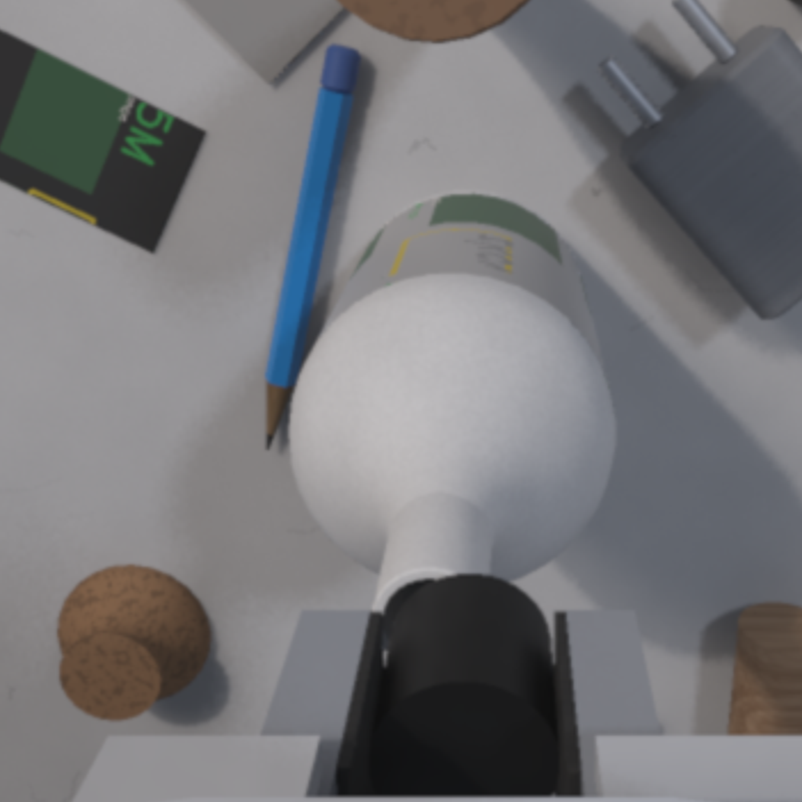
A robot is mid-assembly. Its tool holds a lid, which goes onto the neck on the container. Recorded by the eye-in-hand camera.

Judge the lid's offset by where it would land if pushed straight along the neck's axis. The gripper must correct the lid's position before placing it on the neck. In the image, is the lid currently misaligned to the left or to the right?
To the right
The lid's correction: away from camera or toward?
Toward the camera.
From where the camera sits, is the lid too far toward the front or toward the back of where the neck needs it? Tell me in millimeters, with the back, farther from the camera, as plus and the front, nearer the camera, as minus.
+1.7 mm
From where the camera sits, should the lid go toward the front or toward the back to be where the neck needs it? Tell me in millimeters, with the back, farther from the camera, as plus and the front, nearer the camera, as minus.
-1.7 mm
